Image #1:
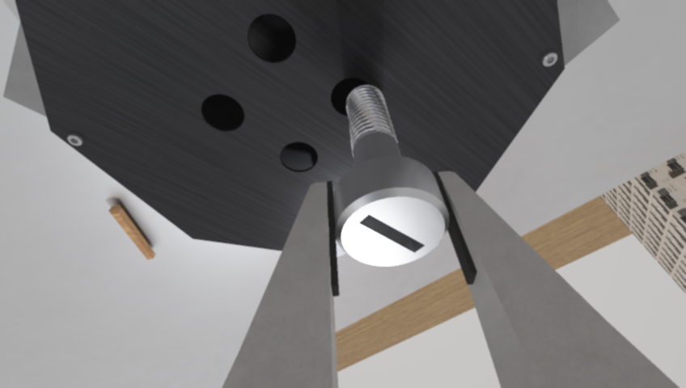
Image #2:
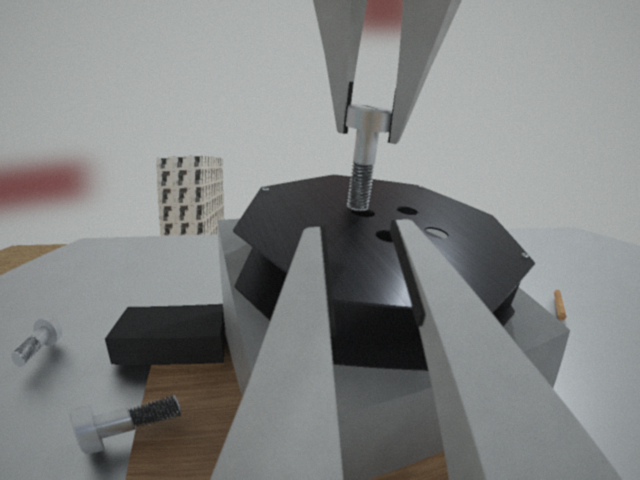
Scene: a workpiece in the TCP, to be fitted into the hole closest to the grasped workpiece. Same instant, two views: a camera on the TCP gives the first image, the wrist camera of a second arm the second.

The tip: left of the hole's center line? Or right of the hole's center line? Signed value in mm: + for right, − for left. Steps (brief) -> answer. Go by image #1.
Tip at (365,101), hole at (351,97)
Gap along the axis ≈ 2.2 mm
Pushed straight in, it lands at (364,99)
Its miss has a component of 12.3 px right
Scale that way ≈ 2.44 px/mm
Offset = 12.3 / 2.44 = 5.0 mm
Answer: 5.0
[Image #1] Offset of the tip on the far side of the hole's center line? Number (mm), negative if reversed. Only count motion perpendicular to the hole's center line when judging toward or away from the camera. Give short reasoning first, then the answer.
Image #1: tip at (365,101), hole at (351,97)
Image #2: tip at (357,207), hole at (363,212)
Let g be the gap along the axis, d the offset away from image #1's camera, and s the offset to the right in image #1
s ≈ 5.0 mm
In image #1 it looks 2.5 mm out along the axis: 0.47 g + 0.88 d - 0.03 s = 2.5
In image #2 it looks 3.1 mm out along the axis: 0.93 g + 0.36 d + 0.07 s = 3.1
Solving: g = 2.3 mm, d = 1.8 mm
Answer: 1.8
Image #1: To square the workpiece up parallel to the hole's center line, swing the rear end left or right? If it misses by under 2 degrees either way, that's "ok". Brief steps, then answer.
Tip at (365,101)
50 mm back along its center line: (381,181)
If it were straight, that would be at (382,181)
The difference has a component of 0.2 px left
At about 3.27 px/mm, that's 0.2 / 3.27 = 0.1 mm
Its rear end leans asin(0.1 / 50) = 0° that way
Answer: ok
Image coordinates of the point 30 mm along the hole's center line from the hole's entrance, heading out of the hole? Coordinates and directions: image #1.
(358,138)
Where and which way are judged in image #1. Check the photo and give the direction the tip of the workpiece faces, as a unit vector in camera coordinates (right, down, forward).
[-0.06, -0.67, 0.74]
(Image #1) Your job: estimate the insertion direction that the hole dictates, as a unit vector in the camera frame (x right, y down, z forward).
[-0.06, -0.67, 0.74]
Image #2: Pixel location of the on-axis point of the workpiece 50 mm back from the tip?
(366,138)
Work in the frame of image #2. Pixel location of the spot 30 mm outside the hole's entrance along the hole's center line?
(369,172)
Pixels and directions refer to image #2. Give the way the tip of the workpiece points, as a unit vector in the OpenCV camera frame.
[-0.09, 0.89, 0.45]
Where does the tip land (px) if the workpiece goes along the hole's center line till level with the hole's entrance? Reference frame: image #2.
(356,210)
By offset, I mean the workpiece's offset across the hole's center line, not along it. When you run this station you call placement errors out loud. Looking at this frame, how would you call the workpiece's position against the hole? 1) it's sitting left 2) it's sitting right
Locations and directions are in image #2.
1
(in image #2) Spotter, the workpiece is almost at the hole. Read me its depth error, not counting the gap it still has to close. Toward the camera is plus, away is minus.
-2.8 mm
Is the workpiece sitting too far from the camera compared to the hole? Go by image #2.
Yes
